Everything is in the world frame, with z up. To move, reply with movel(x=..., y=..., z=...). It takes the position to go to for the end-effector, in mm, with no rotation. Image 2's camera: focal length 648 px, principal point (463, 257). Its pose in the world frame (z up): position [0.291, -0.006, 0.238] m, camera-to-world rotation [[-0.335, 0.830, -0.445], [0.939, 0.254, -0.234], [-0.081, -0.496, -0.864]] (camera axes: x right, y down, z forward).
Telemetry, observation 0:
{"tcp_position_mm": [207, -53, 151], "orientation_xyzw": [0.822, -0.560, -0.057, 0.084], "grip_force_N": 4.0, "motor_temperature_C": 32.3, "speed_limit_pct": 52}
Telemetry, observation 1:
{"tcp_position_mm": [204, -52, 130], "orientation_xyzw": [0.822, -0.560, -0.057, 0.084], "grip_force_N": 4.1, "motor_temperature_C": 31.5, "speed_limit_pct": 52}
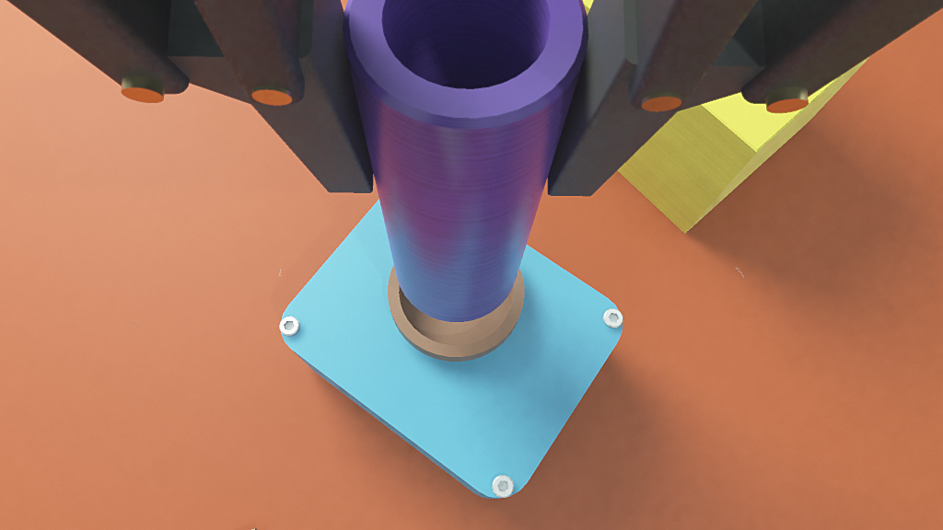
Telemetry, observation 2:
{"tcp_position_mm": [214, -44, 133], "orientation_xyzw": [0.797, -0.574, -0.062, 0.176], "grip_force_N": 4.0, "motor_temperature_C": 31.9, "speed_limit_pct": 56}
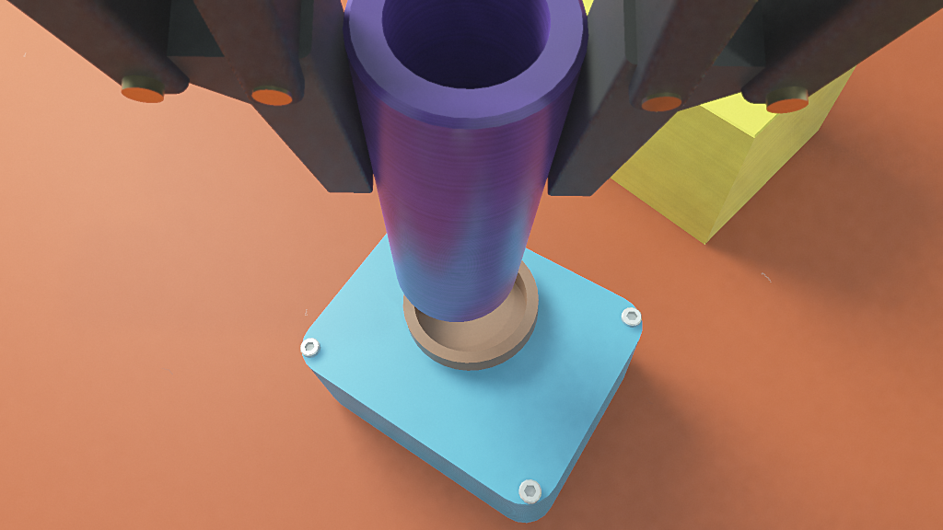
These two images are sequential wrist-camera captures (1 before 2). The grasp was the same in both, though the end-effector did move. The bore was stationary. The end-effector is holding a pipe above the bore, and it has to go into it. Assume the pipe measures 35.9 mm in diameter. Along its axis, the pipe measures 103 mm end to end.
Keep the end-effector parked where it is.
movel(x=214, y=-44, z=133)
